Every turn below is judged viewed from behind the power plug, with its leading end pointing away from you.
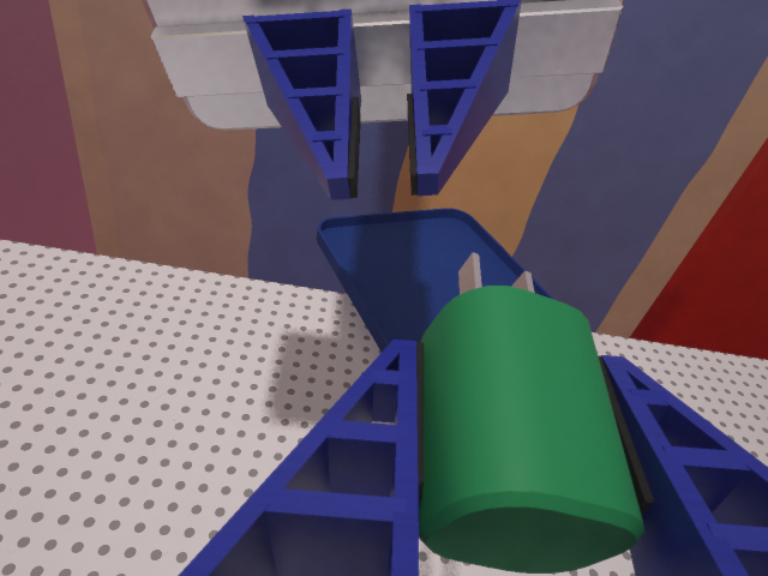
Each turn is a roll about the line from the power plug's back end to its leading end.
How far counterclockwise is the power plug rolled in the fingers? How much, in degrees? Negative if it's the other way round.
-19
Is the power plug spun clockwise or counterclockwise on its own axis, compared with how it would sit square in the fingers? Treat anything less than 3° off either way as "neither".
Clockwise
